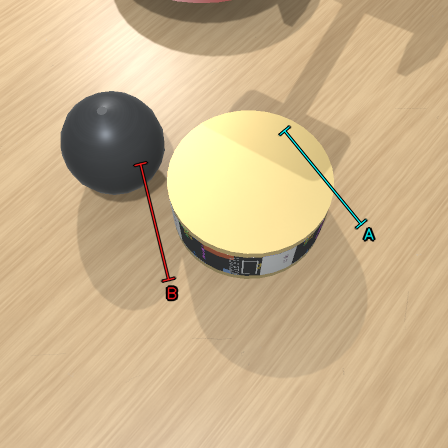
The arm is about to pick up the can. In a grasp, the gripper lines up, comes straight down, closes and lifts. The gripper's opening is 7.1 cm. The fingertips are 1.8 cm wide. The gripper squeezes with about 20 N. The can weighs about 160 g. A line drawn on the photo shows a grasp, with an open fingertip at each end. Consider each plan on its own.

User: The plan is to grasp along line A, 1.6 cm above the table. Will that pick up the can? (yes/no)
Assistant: no

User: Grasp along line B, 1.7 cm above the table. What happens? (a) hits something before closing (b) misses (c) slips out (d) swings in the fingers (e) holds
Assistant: a
